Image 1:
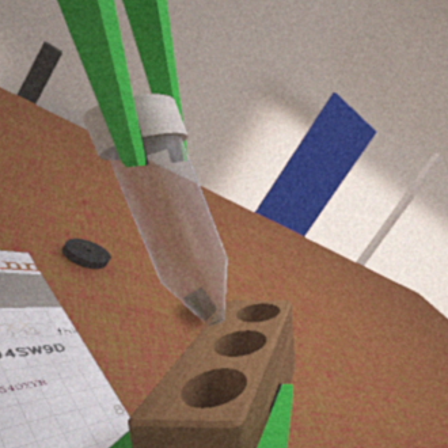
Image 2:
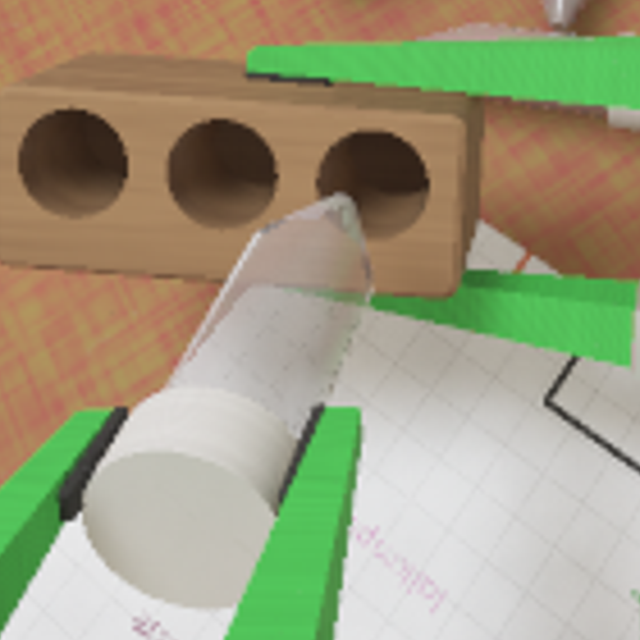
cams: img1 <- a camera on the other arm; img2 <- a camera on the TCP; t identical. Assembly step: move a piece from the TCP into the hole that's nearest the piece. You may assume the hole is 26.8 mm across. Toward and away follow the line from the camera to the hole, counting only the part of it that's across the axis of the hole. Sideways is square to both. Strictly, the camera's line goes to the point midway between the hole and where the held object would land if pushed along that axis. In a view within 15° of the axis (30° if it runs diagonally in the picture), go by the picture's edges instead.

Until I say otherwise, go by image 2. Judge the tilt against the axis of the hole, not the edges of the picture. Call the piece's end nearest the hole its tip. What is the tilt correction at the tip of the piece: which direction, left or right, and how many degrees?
Left, 4°
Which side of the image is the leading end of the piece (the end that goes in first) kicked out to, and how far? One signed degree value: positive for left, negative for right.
-4°
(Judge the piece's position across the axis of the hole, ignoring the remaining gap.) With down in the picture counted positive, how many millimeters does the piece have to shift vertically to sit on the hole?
3.4 mm
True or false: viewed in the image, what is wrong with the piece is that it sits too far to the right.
False
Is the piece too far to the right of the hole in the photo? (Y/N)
N
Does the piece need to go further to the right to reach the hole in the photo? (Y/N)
Y
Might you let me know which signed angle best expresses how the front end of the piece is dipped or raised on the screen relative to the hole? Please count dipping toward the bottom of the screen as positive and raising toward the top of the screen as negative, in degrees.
-17°
